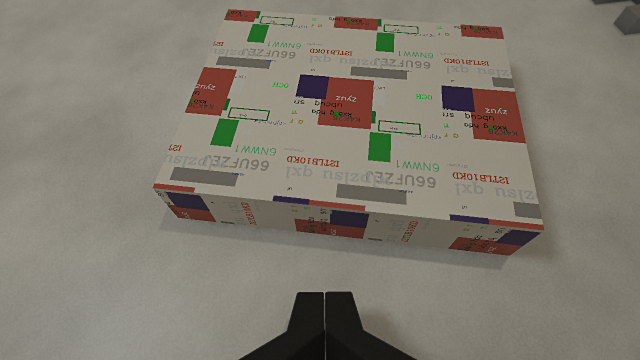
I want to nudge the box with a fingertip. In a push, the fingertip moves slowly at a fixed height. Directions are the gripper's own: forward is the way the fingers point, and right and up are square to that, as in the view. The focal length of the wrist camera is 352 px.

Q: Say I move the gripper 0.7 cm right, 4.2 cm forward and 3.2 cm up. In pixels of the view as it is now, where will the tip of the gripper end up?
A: (339, 171)

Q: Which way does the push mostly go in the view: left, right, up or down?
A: up

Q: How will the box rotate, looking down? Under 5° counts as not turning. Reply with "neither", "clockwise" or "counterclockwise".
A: neither

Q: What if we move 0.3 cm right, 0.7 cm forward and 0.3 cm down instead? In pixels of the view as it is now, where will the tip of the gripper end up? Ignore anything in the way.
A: (332, 299)

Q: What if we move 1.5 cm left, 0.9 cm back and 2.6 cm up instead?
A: (271, 257)
